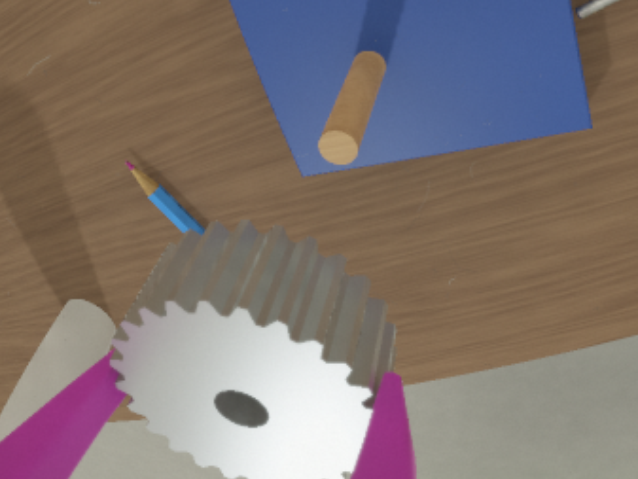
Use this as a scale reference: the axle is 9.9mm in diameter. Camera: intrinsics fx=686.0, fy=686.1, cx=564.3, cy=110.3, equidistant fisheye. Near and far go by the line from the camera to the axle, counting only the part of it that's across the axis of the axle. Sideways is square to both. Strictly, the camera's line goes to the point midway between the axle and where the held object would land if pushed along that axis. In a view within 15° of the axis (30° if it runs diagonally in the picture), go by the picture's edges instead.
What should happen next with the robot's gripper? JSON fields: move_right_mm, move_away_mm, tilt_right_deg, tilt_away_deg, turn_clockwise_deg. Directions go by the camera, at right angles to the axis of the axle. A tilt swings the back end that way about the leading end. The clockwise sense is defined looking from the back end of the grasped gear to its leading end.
{"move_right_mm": 1.2, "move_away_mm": -13.1, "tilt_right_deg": 2, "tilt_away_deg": 5, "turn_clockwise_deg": 0}

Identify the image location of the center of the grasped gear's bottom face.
(270, 325)

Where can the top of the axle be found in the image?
(338, 148)

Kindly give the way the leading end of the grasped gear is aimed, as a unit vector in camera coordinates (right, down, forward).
[-0.08, -0.44, 0.90]

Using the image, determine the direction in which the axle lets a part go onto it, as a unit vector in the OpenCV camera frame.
[-0.06, -0.52, 0.85]

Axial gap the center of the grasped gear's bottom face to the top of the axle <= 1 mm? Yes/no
No

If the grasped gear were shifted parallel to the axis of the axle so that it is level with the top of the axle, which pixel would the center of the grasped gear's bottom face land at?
(319, 184)

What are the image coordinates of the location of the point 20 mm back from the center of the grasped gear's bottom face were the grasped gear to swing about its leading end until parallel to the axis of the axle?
(246, 405)
